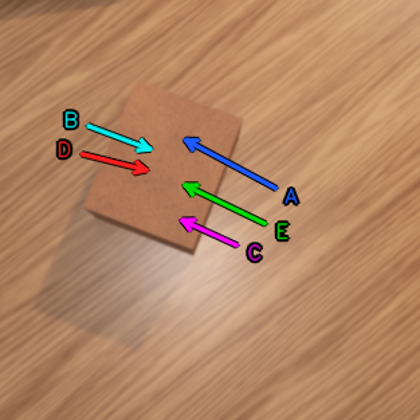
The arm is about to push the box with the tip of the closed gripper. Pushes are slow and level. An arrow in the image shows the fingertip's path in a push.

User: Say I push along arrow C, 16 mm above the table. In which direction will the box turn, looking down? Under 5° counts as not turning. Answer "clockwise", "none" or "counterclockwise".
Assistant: clockwise
